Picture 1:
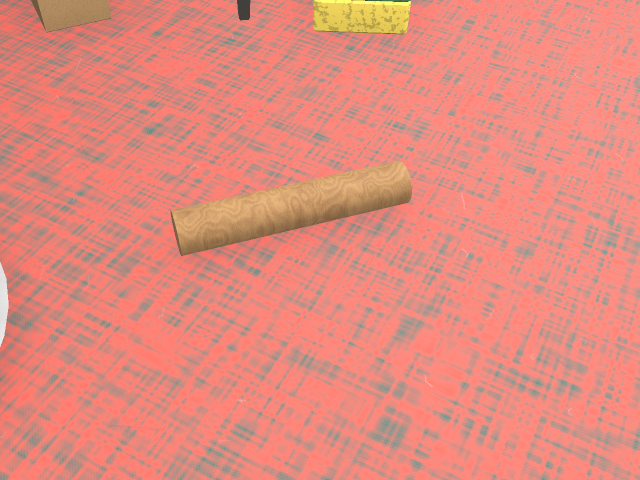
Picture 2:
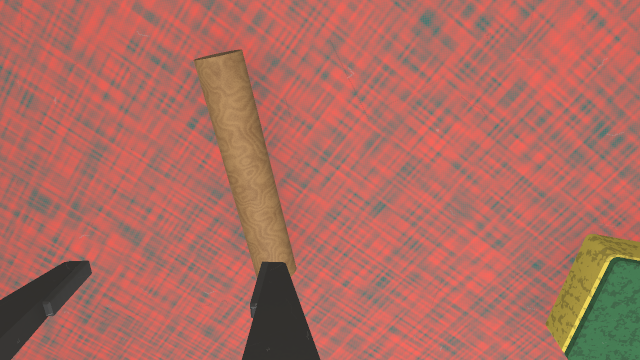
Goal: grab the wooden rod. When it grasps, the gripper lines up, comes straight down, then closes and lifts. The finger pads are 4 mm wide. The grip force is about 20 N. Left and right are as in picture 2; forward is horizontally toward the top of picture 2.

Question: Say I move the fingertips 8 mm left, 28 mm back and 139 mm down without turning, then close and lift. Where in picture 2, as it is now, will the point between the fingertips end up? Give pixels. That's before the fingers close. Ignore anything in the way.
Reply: (248, 175)

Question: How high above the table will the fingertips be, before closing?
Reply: 2 mm

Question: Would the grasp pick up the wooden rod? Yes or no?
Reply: Yes

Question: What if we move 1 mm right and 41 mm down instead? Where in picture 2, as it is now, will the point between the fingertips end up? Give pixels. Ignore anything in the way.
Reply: (217, 203)
